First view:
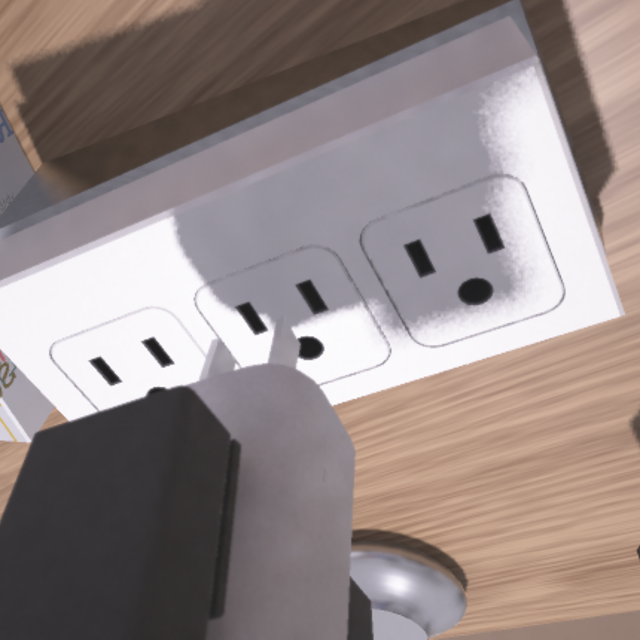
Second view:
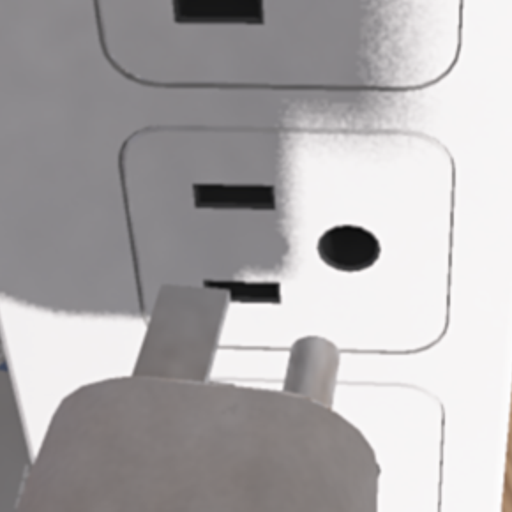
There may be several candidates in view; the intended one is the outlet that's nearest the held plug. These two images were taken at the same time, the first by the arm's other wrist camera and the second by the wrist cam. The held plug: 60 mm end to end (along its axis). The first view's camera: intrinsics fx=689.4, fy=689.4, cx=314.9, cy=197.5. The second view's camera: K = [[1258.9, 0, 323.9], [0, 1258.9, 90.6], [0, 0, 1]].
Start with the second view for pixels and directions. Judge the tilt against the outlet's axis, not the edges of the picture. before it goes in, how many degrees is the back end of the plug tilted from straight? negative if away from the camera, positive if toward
-2°
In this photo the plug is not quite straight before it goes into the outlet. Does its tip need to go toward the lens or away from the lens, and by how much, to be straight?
Away from the lens, 2°
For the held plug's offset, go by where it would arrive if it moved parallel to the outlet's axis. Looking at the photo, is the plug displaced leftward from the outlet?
Yes
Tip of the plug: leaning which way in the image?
Right
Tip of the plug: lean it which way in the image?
Left
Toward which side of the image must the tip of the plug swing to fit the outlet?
Left
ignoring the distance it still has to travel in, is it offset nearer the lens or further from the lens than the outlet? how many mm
further from the lens, 3.2 mm
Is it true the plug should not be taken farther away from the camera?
Yes
